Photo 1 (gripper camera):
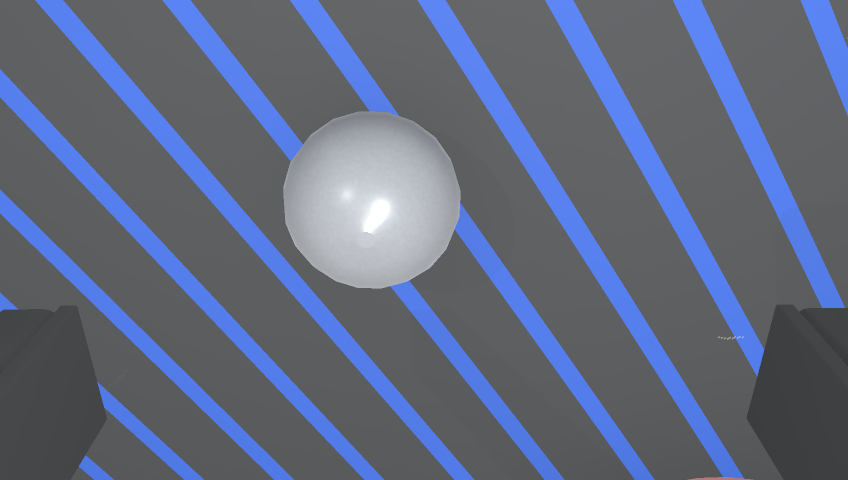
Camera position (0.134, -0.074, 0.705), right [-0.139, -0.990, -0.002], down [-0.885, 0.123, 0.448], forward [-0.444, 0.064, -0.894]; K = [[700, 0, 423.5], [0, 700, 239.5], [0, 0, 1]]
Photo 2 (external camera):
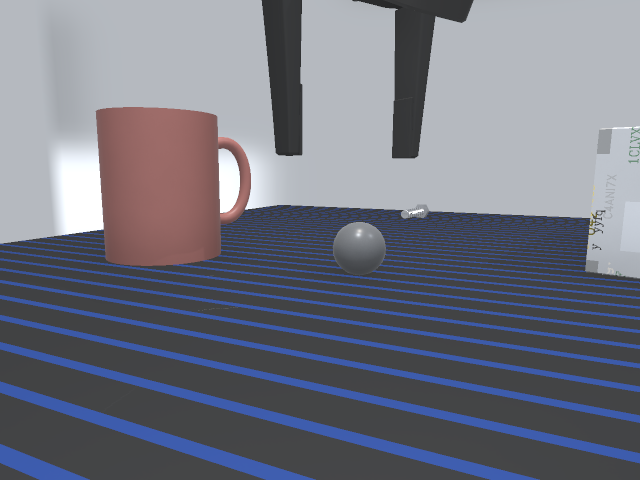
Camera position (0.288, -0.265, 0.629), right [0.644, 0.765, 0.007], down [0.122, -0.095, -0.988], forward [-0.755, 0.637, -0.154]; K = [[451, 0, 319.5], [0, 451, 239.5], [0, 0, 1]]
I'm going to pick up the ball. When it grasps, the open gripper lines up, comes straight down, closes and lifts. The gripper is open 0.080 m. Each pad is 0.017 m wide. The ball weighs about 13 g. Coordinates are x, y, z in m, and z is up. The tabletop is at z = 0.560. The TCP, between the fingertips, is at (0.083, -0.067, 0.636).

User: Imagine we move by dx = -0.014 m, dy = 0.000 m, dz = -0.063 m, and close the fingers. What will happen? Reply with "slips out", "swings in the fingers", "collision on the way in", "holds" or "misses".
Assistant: holds
